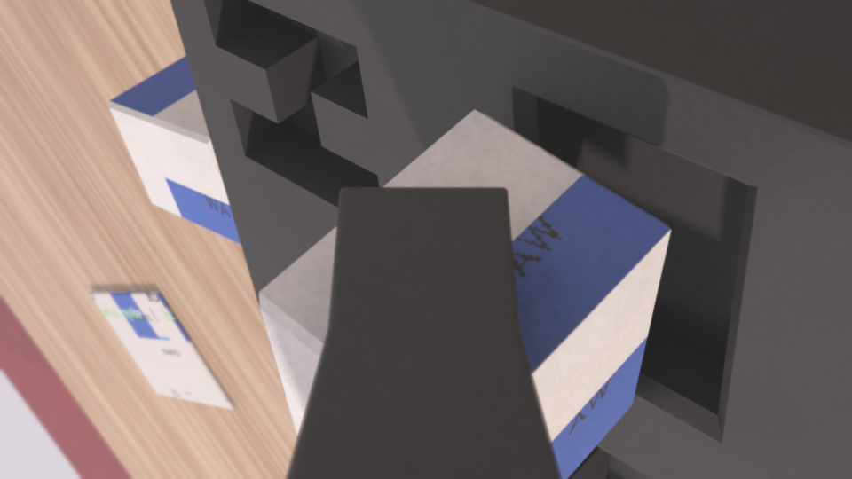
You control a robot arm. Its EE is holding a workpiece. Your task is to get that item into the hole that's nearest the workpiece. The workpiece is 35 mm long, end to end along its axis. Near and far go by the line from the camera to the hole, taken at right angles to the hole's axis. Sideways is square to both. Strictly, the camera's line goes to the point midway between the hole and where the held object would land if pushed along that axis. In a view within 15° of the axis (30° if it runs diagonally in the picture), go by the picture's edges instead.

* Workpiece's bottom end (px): (563, 262)
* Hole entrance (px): (621, 271)
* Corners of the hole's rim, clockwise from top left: (526, 105), (737, 194), (708, 425), (535, 328)
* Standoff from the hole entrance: 2.8 mm
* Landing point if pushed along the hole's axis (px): (577, 249)
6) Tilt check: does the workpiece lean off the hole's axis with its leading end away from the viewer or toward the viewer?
Toward
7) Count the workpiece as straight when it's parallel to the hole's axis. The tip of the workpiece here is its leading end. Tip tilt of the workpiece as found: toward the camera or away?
As found, the tip is tilted 5° toward the camera.
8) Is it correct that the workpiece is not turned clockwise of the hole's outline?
No
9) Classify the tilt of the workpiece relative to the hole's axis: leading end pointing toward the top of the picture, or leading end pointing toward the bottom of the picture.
Up
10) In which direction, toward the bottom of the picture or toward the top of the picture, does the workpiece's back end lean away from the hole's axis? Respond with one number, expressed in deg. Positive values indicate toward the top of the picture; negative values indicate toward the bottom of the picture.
-2
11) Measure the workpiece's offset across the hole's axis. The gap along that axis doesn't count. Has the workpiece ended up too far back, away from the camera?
Yes
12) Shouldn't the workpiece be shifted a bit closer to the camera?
Yes
